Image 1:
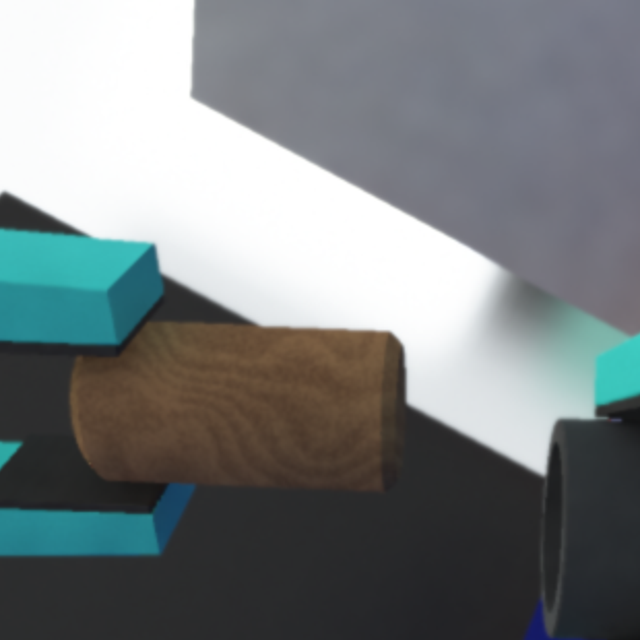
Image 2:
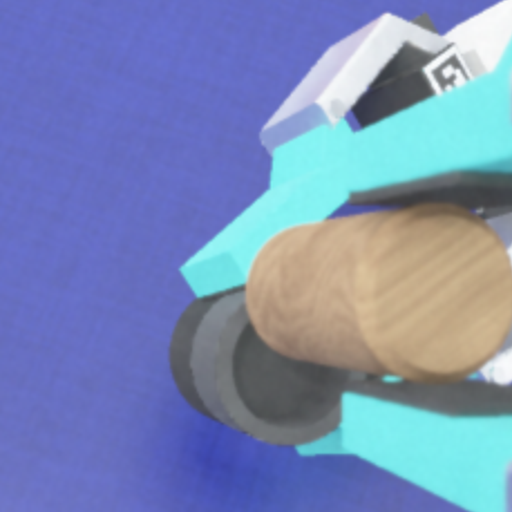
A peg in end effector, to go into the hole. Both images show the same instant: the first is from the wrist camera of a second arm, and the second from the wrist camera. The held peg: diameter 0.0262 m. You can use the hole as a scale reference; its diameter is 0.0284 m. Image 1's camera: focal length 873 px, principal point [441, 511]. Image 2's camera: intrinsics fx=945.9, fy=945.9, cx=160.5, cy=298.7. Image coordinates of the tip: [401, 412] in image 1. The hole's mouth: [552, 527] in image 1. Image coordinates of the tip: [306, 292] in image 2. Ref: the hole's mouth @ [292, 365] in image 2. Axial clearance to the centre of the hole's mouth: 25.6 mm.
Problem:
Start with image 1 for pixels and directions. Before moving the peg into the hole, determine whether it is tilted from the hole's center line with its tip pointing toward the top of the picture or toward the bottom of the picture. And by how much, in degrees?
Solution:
0 degrees
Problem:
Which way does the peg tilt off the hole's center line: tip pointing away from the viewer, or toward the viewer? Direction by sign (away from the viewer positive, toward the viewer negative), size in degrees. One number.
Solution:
0
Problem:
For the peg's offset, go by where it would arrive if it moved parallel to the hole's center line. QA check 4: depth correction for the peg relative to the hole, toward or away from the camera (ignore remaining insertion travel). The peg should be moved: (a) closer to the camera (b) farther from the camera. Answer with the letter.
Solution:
b
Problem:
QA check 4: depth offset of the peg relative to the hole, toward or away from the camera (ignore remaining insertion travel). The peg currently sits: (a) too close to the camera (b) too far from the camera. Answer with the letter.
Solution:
a
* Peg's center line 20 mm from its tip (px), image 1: [279, 407]
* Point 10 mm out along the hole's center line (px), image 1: [491, 525]
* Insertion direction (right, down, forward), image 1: [1.00, 0.04, -0.02]
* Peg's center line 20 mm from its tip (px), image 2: [352, 292]
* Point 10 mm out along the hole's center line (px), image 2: [311, 368]
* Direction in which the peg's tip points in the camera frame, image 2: [-0.25, -0.01, 0.97]
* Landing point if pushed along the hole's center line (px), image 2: [259, 291]
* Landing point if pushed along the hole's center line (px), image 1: [557, 418]
